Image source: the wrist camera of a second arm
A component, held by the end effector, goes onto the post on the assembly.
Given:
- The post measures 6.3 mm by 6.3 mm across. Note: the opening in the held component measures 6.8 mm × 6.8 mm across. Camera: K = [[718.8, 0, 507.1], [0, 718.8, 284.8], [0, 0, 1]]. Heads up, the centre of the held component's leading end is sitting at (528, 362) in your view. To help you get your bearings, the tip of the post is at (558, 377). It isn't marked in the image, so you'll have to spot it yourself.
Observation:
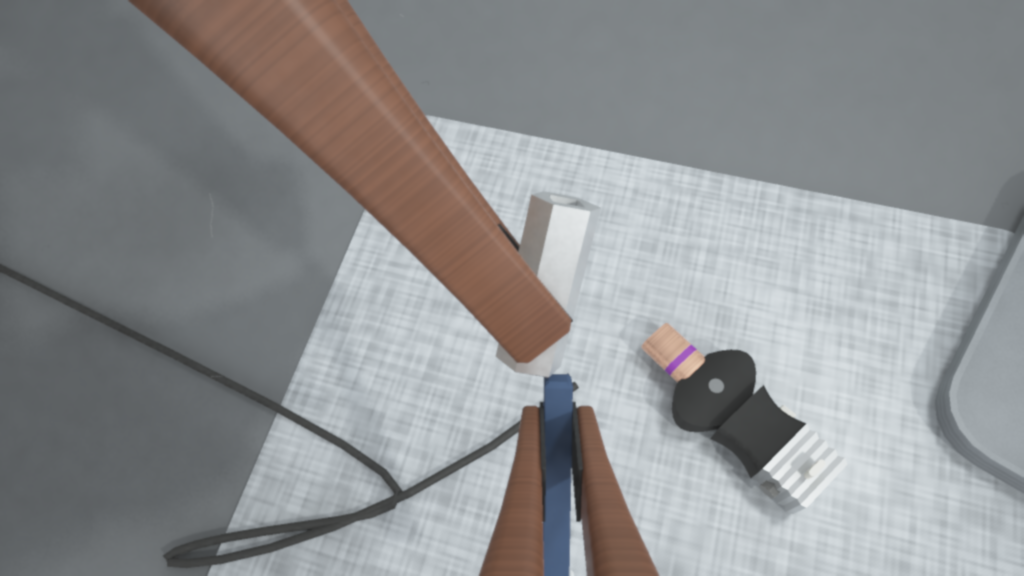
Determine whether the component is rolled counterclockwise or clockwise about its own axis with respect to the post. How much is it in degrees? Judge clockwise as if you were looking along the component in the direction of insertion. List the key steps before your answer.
Across its leading end, its midline runs from (497, 358) to (558, 367)
Matched to the post, that would run from (497, 356) to (558, 369)
So it's rolled about 7° counterclockwise
=> counterclockwise, 7°
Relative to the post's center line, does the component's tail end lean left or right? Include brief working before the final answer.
Leading end at (528, 362)
30 mm back along its center line: (558, 233)
If it were straight, that would be at (527, 230)
The difference has a component of 30.9 px right
At about 4.78 px/mm, that's 30.9 / 4.78 = 6.5 mm
Its tail end leans asin(6.5 / 30) = 13° that way, so its leading end points left
=> right
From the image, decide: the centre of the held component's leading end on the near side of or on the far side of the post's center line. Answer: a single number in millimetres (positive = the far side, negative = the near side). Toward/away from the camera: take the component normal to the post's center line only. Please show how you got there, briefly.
Leading end at (528, 362), post at (558, 377)
Gap along the axis ≈ 3.5 mm
Pushed straight on, it lands at (528, 377)
Its miss has a component of 0.1 px to the far side
Scale that way ≈ 1.89 px/mm
Offset = 0.1 / 1.89 = 0.1 mm
=> 0.1
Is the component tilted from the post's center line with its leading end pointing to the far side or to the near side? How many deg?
0°
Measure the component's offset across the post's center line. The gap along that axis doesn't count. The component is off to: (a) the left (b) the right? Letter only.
a
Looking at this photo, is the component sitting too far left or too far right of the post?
It's sitting too far left.
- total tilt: 12°
